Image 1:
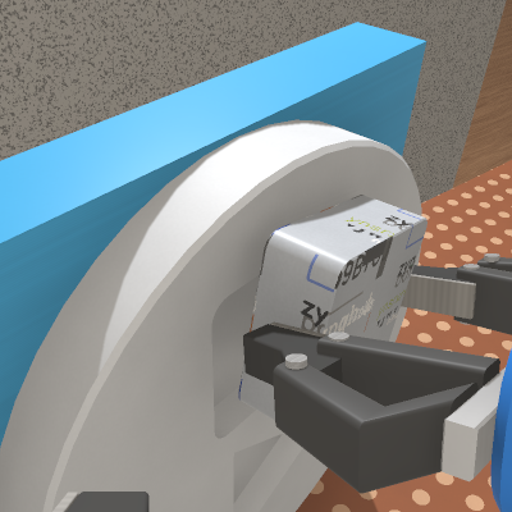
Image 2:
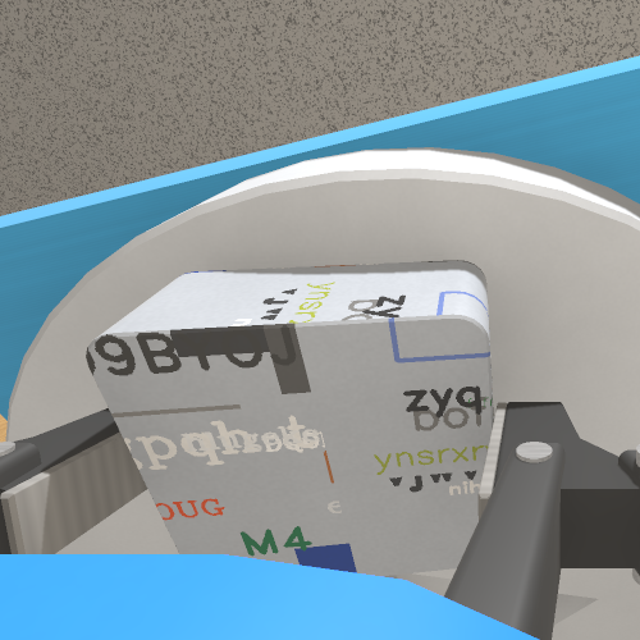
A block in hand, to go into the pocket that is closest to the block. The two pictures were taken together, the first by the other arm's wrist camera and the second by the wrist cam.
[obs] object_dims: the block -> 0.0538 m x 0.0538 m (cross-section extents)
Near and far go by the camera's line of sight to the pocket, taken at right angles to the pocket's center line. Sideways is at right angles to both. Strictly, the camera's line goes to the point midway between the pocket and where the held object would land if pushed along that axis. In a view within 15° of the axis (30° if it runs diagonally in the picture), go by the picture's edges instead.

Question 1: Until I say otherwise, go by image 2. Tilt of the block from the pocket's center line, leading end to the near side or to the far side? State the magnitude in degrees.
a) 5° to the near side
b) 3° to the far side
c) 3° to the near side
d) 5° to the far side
b

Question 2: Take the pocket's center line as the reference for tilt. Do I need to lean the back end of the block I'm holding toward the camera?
No.

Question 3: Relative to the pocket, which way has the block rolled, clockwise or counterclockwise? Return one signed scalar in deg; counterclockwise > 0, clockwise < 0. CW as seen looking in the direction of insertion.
-13

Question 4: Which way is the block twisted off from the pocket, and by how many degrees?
Clockwise, 13°

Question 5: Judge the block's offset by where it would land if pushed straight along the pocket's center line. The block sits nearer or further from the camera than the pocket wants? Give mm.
Nearer, 15.1 mm.

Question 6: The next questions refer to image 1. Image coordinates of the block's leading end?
(302, 295)

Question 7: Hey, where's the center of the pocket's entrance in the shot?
(276, 334)

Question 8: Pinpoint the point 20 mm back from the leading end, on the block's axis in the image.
(361, 323)

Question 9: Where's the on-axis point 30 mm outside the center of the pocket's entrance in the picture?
(356, 381)

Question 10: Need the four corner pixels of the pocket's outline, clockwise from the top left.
(211, 308), (341, 217), (321, 352), (215, 445)

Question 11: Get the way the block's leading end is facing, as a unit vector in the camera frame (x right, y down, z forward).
[-0.80, -0.44, 0.41]

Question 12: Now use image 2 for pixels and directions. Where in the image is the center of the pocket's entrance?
(367, 434)

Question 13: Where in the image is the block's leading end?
(355, 390)

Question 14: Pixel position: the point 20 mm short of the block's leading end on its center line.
(328, 466)

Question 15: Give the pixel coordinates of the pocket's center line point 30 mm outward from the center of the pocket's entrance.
(322, 562)

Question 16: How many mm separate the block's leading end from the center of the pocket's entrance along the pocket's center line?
4.9 mm

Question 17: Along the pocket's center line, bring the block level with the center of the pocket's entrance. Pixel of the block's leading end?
(362, 375)

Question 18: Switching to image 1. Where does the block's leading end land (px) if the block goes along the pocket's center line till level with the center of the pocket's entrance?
(289, 288)

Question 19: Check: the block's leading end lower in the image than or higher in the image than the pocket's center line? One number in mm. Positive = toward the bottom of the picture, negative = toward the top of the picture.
-14.1
